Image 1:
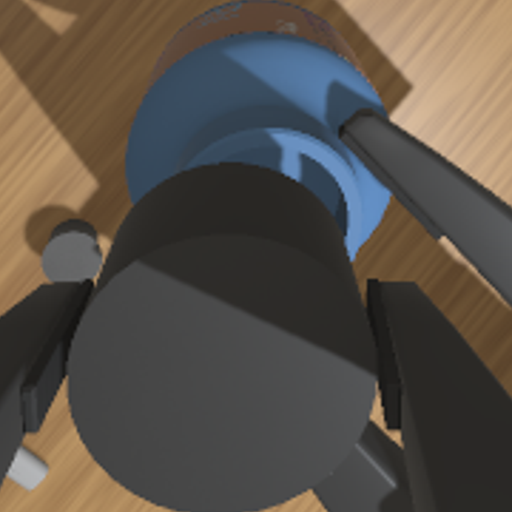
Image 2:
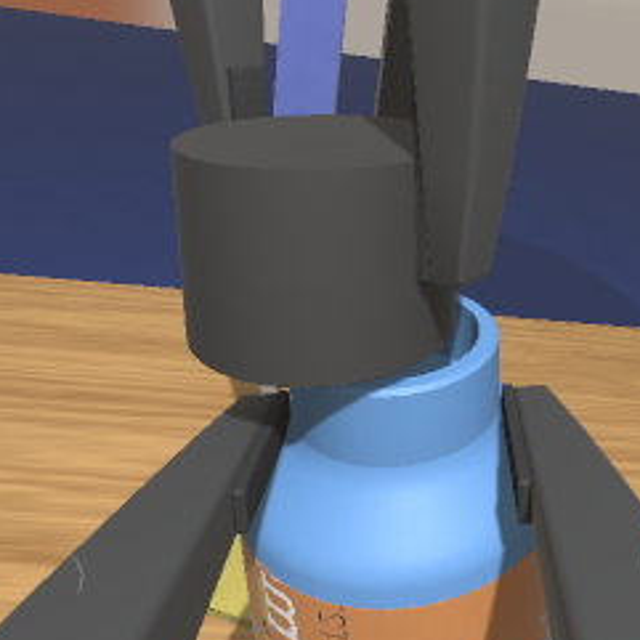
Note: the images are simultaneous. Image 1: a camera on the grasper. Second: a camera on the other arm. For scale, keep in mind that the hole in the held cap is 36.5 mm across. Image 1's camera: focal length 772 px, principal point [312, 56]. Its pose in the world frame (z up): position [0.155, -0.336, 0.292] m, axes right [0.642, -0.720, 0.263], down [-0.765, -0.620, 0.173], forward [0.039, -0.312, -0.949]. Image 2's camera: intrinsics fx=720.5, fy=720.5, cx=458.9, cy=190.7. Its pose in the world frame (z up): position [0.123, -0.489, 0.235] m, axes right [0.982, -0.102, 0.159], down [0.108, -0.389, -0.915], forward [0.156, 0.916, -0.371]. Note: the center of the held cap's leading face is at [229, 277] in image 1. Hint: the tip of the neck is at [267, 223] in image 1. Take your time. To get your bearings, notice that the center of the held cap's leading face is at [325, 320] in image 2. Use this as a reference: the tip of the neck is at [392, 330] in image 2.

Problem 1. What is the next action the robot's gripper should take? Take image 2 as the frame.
Tilt the held cap's back end 3 degrees to the left and 3 degrees toward the viewer, pivoting on its leading end. Move the held cap 10.7 mm to the right. Then slide it straight on.

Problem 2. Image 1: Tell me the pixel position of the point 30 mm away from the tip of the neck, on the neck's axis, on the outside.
[275, 325]

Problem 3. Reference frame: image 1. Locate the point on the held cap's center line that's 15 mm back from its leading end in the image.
[227, 323]

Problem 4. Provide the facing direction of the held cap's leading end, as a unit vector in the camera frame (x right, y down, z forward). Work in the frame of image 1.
[-0.08, -0.18, 0.98]

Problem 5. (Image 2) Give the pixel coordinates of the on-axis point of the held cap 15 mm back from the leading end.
[322, 231]

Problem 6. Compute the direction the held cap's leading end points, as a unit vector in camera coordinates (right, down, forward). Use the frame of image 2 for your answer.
[-0.02, 0.96, 0.26]

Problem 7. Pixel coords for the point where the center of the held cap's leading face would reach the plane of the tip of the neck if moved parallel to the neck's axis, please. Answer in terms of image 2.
[326, 337]

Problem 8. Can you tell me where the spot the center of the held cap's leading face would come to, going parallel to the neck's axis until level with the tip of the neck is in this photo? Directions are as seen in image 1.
[229, 268]
